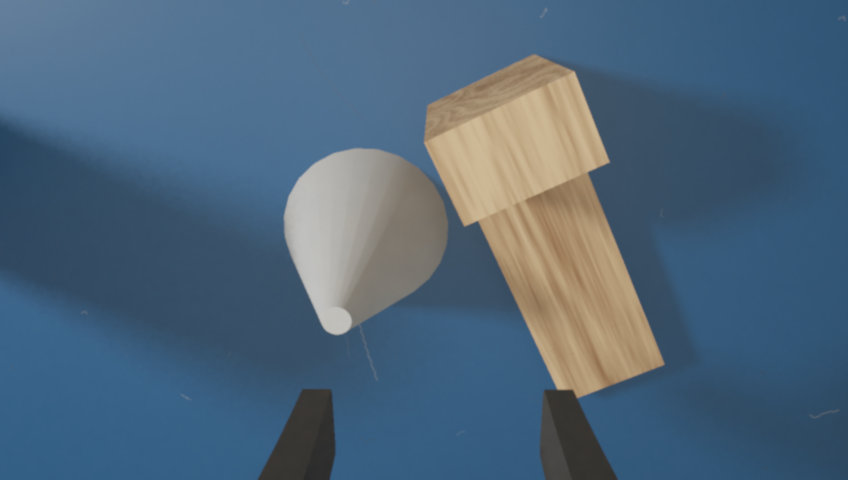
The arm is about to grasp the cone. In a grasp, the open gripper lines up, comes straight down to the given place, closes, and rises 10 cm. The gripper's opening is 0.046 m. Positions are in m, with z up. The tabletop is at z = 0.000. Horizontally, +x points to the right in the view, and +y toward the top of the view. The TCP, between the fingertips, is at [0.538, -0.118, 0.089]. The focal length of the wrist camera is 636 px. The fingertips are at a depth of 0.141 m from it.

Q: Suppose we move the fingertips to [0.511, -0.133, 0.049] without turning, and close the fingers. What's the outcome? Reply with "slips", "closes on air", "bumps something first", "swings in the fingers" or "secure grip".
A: closes on air

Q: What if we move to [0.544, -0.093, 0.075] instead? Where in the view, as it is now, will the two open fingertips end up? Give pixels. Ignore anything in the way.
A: [364, 291] and [566, 291]

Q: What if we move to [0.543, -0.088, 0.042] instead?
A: [374, 225] and [542, 224]

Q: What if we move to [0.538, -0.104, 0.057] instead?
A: [349, 304] and [525, 304]

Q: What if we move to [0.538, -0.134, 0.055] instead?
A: [357, 397] and [521, 397]

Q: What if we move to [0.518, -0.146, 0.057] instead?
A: [285, 433] and [446, 434]

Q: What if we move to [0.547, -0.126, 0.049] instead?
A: [389, 361] and [551, 361]

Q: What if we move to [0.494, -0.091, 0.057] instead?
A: [178, 255] and [356, 255]

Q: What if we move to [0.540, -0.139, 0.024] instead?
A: [373, 355] and [513, 355]
